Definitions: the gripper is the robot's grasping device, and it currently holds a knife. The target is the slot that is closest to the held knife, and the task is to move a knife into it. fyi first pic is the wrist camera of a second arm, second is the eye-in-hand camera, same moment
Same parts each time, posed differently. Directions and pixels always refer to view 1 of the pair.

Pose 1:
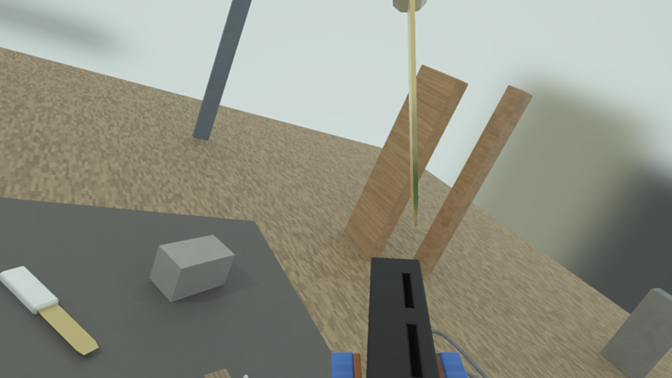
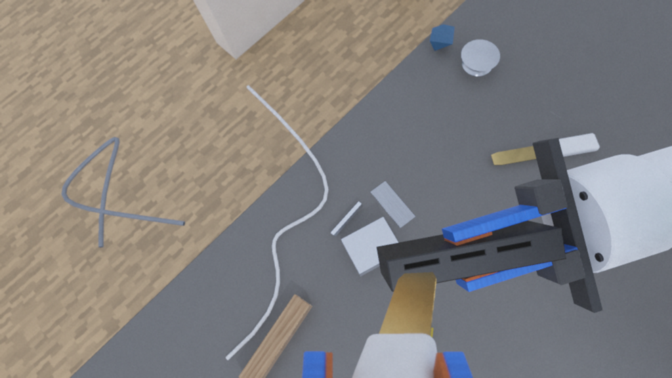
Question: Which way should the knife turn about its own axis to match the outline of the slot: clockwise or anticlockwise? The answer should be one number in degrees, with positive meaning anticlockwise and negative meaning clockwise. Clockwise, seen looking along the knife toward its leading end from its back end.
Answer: 2

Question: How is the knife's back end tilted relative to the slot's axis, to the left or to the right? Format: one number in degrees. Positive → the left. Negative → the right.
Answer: 6

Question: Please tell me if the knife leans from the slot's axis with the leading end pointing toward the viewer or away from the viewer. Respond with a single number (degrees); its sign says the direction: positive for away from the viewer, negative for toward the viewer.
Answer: -18

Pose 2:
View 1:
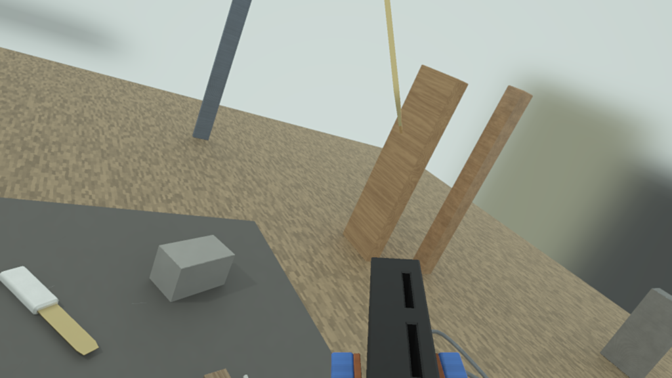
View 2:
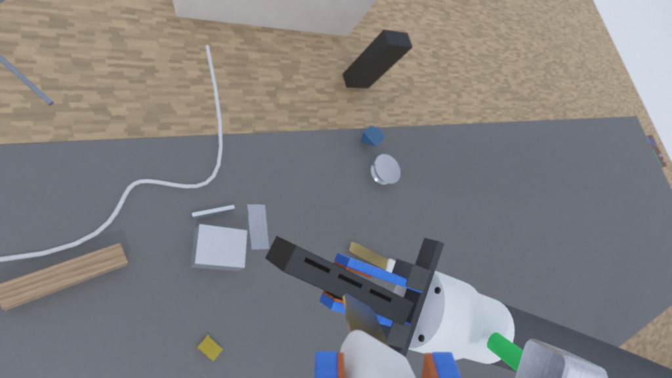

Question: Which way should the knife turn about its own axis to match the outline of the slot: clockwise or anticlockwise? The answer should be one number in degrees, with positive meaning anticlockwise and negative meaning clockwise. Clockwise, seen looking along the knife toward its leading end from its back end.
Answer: 3

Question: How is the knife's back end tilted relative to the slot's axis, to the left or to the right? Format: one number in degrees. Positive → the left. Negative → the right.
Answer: 10

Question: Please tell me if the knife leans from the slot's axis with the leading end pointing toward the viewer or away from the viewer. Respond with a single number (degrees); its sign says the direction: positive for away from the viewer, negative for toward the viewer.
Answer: -21
